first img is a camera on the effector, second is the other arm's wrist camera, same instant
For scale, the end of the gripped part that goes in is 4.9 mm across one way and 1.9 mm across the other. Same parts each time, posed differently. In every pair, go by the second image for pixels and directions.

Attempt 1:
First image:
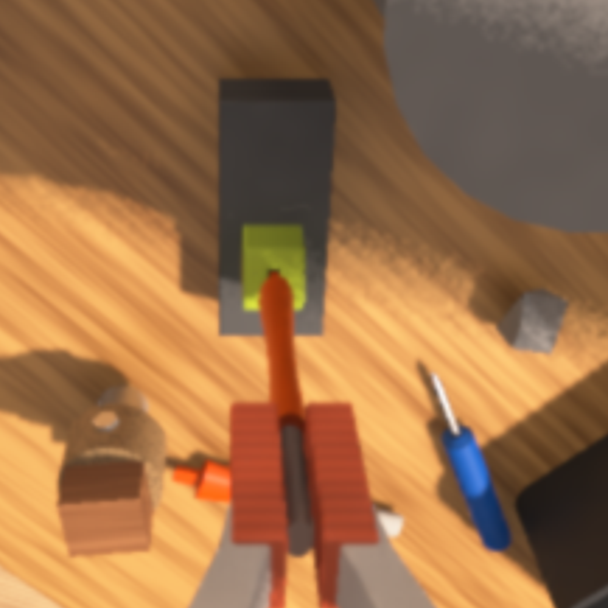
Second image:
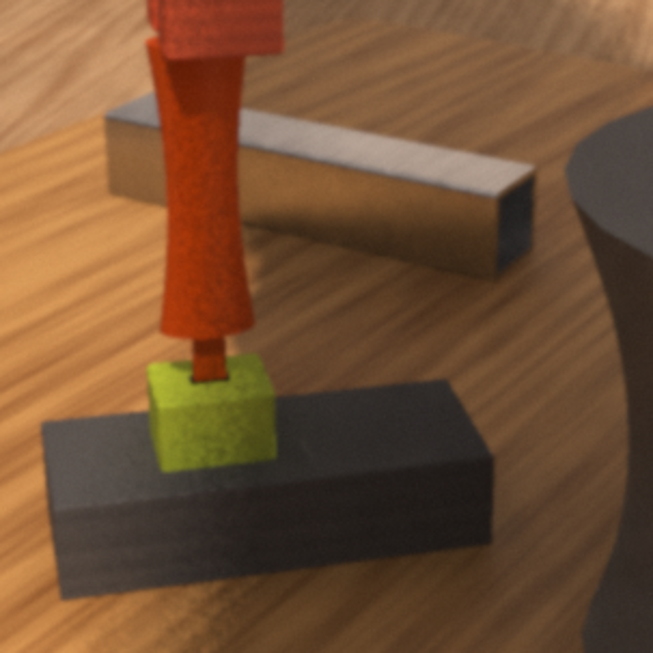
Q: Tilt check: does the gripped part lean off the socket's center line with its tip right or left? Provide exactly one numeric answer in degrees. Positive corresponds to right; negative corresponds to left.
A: 0
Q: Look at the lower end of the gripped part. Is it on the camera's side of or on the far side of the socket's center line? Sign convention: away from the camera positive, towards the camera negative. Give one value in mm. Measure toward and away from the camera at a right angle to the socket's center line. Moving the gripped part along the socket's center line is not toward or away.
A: 0.0
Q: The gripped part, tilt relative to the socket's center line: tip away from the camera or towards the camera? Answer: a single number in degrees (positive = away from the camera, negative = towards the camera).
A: 0
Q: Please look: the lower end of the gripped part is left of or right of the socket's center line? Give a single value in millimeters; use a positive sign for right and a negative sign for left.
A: 0.0
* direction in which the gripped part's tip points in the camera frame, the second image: [-0.02, 0.91, 0.42]
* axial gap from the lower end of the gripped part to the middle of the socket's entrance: 0.1 mm

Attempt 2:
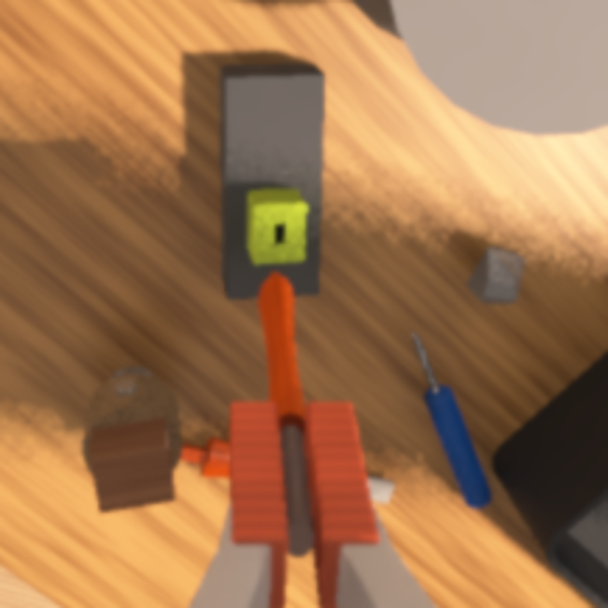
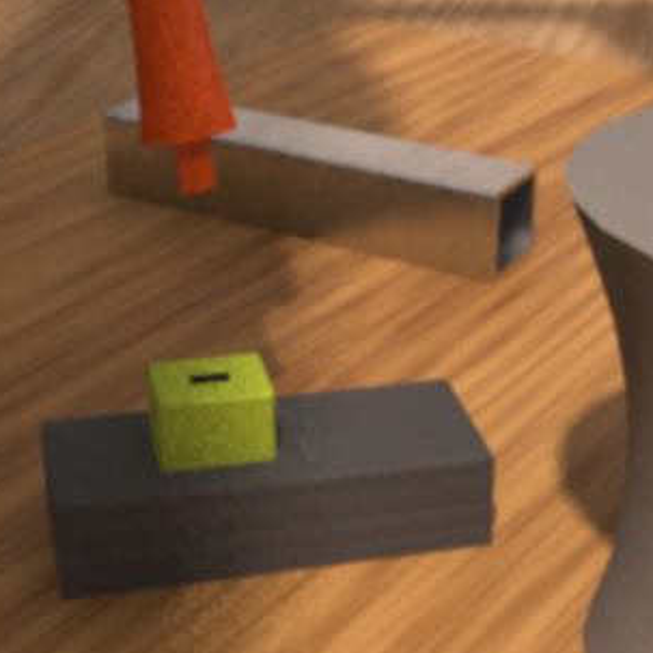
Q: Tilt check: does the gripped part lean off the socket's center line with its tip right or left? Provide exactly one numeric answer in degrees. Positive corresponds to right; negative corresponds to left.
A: 8
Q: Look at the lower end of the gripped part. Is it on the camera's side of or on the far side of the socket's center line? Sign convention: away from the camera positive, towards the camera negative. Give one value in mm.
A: 6.1
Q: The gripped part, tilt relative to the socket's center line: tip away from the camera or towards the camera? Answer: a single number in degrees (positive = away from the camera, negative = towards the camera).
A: -5
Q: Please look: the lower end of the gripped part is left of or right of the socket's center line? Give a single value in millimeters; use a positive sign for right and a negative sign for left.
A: -0.5
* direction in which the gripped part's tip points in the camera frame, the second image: [0.13, 0.93, 0.35]
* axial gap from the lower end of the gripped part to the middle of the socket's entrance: 28.0 mm
